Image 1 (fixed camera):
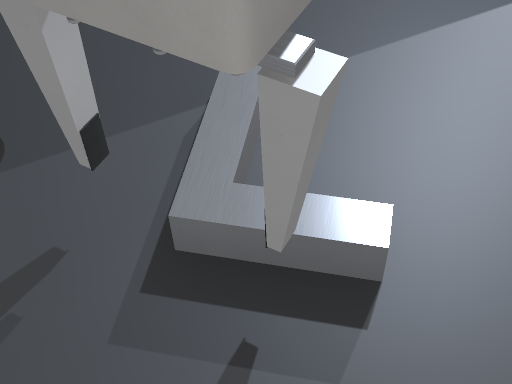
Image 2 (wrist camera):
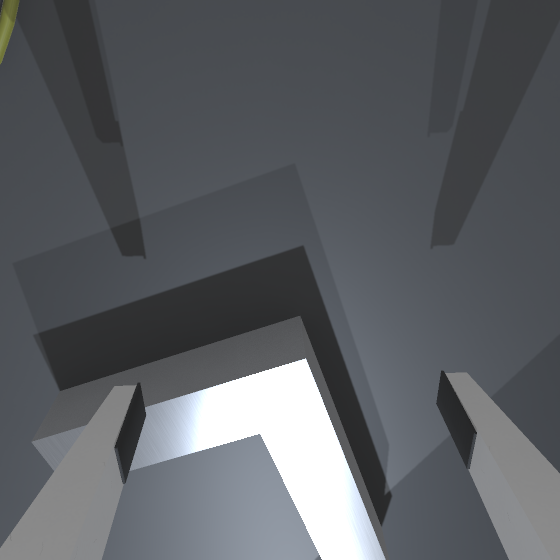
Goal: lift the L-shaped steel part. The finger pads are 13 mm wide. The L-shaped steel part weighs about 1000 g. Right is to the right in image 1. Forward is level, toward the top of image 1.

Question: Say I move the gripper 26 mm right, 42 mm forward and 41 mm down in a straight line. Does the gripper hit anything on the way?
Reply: Yes
